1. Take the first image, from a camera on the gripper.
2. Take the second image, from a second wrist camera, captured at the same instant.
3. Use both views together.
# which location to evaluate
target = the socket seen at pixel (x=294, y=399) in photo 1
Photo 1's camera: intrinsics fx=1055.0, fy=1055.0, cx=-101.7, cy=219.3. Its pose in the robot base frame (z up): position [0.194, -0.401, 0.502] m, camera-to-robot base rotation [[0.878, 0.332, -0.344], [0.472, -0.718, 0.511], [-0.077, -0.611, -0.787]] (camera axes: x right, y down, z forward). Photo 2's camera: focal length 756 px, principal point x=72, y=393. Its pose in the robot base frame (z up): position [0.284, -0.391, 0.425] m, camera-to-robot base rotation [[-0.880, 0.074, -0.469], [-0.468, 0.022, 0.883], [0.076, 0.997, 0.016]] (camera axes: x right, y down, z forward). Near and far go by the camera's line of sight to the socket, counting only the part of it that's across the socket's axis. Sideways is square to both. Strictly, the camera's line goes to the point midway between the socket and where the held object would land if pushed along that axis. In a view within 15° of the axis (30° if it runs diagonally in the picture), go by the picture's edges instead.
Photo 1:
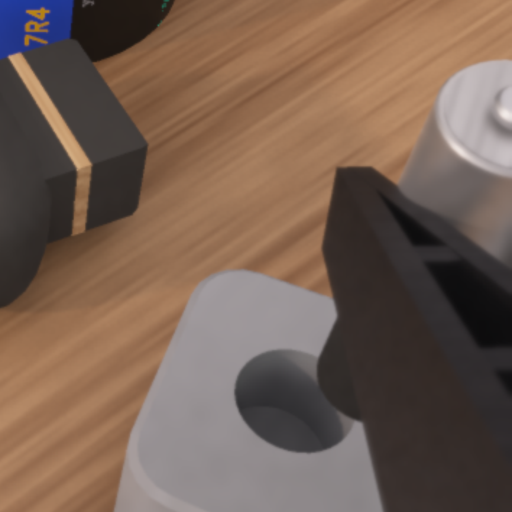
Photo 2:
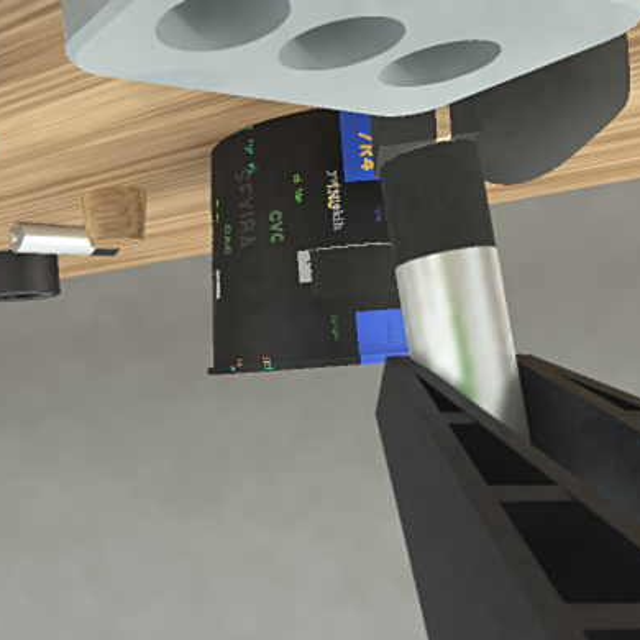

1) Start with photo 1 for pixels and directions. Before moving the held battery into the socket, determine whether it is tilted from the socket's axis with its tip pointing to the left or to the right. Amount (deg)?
0 degrees
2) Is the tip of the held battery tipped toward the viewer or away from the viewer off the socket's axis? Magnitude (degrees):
away, 6 degrees
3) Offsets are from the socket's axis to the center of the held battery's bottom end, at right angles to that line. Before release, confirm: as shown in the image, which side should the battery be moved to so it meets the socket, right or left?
Left
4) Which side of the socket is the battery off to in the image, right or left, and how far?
Right, 6 mm
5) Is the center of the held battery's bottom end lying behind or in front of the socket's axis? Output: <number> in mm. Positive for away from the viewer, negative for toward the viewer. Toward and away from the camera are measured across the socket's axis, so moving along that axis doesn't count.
-1
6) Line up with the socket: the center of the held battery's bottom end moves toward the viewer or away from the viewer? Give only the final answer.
away
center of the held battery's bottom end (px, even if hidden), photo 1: x=369, y=378
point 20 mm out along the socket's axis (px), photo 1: x=338, y=304
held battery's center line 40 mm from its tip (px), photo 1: x=499, y=148
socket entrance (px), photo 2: x=438, y=65
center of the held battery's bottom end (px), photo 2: x=426, y=156
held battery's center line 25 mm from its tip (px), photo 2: x=463, y=370
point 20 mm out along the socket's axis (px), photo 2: x=449, y=230
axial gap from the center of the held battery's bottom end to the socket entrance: 12 mm
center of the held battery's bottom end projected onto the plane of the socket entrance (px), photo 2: x=419, y=52
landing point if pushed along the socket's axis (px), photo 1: x=340, y=430
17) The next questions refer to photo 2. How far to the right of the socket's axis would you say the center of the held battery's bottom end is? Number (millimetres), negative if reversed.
-2
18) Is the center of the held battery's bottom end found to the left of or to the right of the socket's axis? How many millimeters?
left, 2 mm
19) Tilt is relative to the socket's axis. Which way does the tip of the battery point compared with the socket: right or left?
Left
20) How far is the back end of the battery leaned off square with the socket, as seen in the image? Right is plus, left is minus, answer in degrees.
5°
